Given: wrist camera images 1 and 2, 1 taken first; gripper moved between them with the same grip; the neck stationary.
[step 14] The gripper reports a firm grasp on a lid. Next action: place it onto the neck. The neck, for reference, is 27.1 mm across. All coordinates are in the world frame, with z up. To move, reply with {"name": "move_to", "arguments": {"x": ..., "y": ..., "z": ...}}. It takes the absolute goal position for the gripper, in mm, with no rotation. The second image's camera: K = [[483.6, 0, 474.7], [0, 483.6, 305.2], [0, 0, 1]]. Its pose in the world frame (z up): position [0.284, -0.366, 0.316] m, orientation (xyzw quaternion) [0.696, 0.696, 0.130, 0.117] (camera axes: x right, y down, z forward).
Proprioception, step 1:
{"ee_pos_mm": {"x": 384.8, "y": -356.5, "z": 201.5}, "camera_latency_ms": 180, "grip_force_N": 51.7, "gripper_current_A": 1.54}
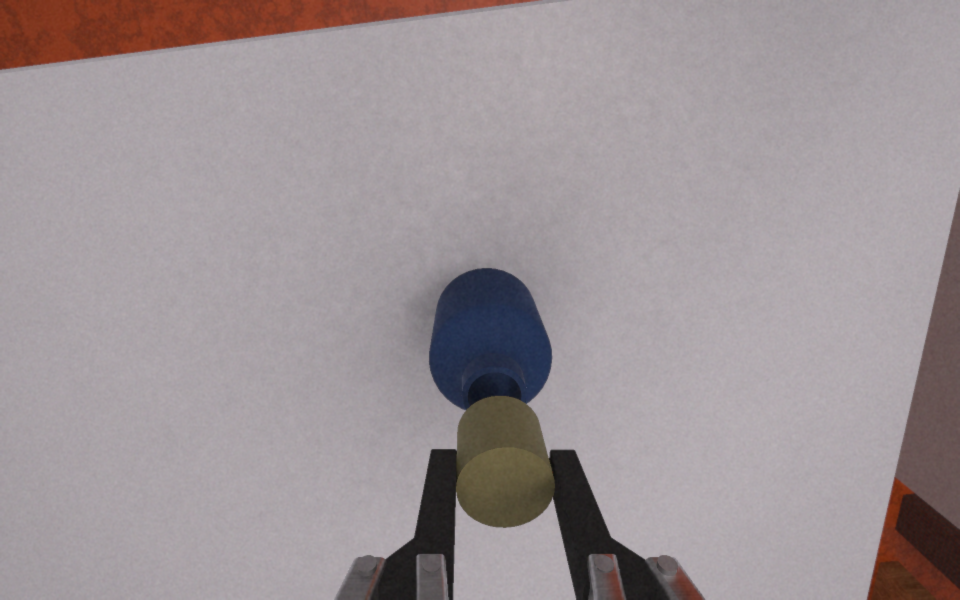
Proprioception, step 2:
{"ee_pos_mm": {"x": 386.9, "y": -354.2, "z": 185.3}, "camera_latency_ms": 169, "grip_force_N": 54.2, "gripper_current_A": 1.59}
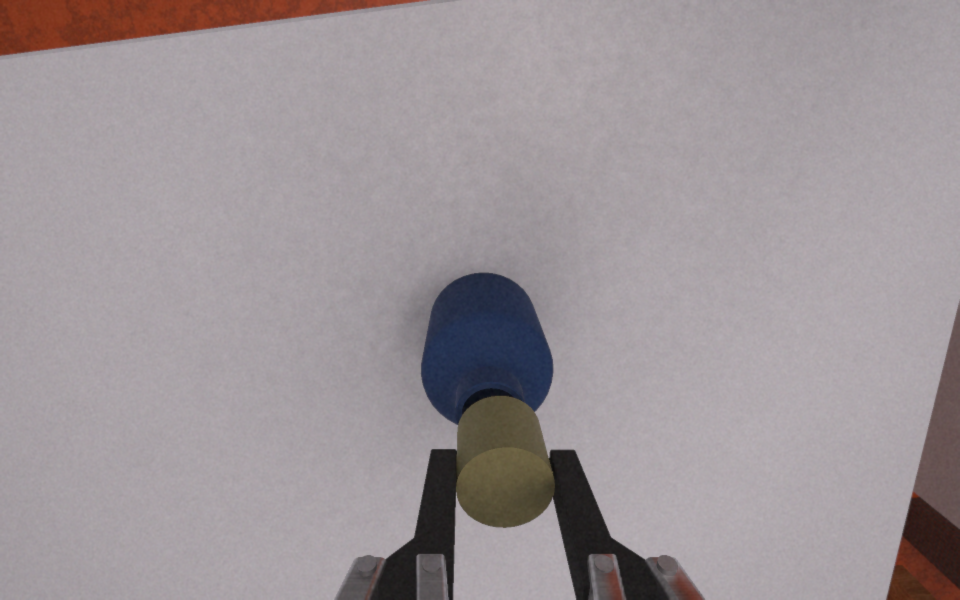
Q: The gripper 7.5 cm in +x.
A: {"name": "move_to", "arguments": {"x": 461.9, "y": -354.2, "z": 185.3}}
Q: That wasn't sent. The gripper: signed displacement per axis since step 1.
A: {"x": 2.1, "y": 2.3, "z": -16.2}
